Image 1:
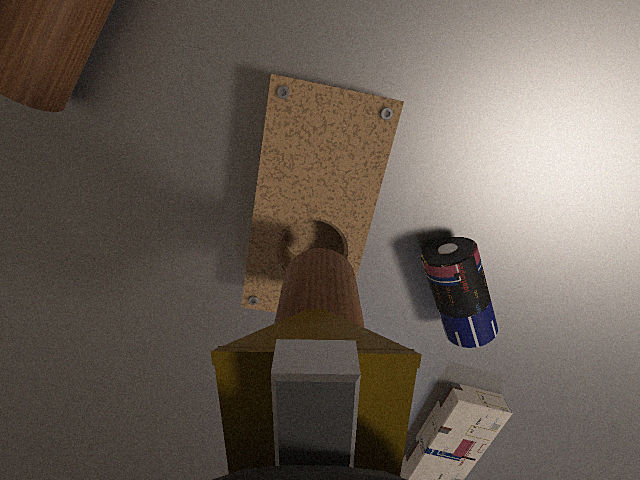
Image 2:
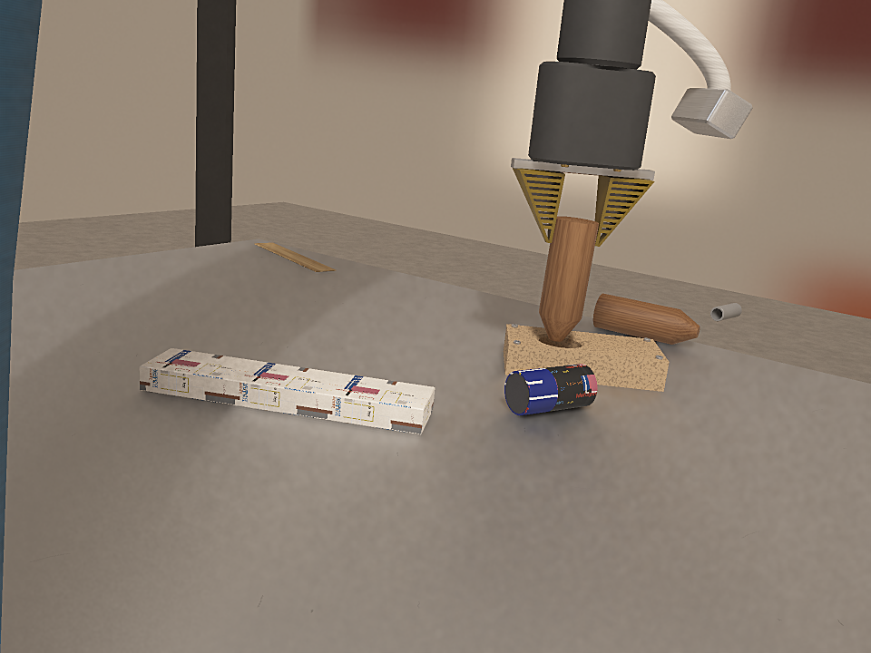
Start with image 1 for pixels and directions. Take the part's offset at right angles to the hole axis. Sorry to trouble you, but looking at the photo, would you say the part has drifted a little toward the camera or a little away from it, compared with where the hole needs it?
away
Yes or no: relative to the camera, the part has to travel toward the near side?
Yes
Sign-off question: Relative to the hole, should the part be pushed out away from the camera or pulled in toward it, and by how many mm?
In toward the camera, 4.5 mm
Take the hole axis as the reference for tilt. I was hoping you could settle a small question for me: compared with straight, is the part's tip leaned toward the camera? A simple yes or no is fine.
No
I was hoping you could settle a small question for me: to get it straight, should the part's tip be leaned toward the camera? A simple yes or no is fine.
Yes
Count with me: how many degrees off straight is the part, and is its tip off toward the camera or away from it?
2 degrees, away from the camera.
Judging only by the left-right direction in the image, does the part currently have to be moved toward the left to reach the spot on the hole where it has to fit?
Yes
